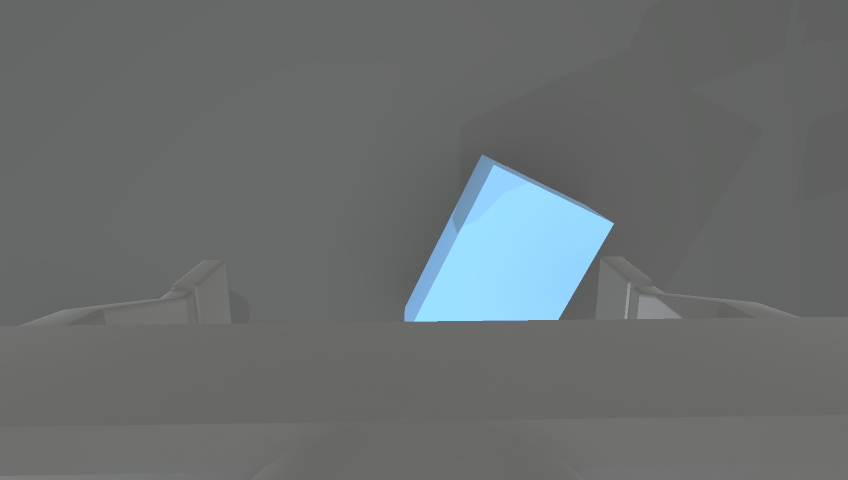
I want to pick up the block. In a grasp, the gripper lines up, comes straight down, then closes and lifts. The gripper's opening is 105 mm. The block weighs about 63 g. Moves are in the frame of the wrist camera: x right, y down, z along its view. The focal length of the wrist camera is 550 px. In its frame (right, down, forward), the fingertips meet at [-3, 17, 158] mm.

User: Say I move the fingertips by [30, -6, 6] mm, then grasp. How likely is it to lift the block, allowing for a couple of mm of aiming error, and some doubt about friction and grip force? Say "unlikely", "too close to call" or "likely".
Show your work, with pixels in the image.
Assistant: Open fingertips: [338, 280] and [689, 277]
Their height above the table: 31 mm
Way in: clear.
Between the pads: nothing. They close 3 mm short of it.
Answer: unlikely
